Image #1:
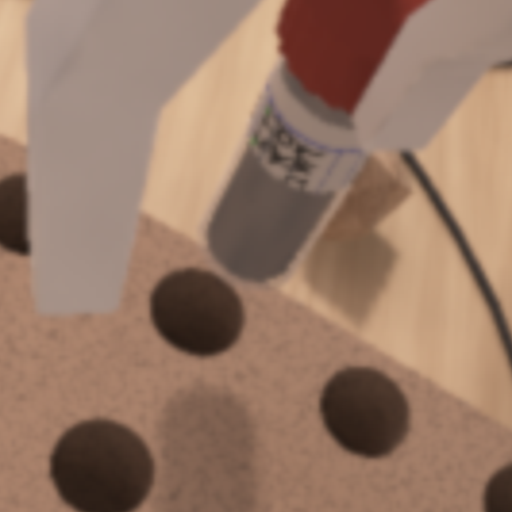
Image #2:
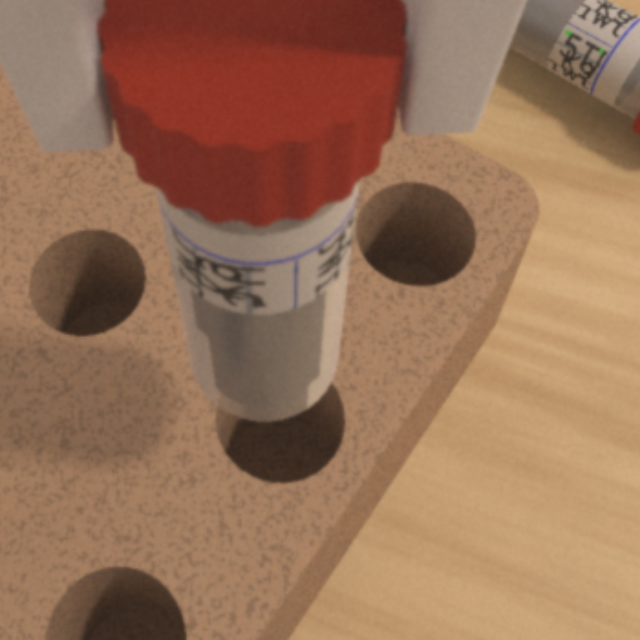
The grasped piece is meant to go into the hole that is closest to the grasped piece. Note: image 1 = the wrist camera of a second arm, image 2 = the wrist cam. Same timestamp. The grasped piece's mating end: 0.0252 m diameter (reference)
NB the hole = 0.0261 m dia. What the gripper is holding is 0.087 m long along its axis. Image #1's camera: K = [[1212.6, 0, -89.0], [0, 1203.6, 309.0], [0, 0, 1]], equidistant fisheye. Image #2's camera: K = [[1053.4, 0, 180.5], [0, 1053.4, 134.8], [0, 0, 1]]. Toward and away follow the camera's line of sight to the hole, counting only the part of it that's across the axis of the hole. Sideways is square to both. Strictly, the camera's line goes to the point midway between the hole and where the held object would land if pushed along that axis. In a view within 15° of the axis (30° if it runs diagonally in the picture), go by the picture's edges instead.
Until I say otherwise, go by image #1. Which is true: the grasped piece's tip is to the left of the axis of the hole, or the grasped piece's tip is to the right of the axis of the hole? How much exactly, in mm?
2.9 mm right

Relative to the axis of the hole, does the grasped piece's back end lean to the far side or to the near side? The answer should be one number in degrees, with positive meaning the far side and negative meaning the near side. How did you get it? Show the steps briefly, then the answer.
If it were straight, the grasped piece would be seen about 35° from end-on
It's seen about 35° from end-on
Its back end leans 35 - 35 = 0°
=> 0

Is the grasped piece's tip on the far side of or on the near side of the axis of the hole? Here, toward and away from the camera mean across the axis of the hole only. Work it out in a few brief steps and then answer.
Image #1: tip at (248, 245), hole at (197, 311)
Image #2: tip at (263, 350), hole at (279, 417)
Let g be the gap along the axis, d the offset away from image #1's camera, and s the offset to the right in image #1
s ≈ 2.9 mm
In image #1 it looks 19.3 mm out along the axis: 0.51 g + 0.86 d - 0.01 s = 19.3
In image #2 it looks 11.0 mm out along the axis: 0.32 g - 0.55 d - 0.77 s = 11.0
Solving: g = 39.6 mm, d = -1.0 mm
=> Near side

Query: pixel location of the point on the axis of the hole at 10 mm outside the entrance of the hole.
(207, 293)

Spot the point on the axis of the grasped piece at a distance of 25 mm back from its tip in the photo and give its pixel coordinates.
(280, 187)

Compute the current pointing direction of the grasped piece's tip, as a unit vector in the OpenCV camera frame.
[-0.05, 0.45, 0.89]

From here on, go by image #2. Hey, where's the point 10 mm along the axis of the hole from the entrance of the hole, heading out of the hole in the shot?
(279, 400)

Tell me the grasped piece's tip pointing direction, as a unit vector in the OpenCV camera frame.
[0.08, 0.55, 0.83]

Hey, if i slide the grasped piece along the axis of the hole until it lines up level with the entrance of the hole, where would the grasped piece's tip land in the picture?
(267, 426)

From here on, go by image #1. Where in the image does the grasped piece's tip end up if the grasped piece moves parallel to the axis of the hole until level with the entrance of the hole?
(205, 319)

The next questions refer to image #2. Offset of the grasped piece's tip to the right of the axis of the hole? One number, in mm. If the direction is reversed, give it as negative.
-2.6

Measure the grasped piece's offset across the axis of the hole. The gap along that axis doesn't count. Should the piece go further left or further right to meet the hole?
right
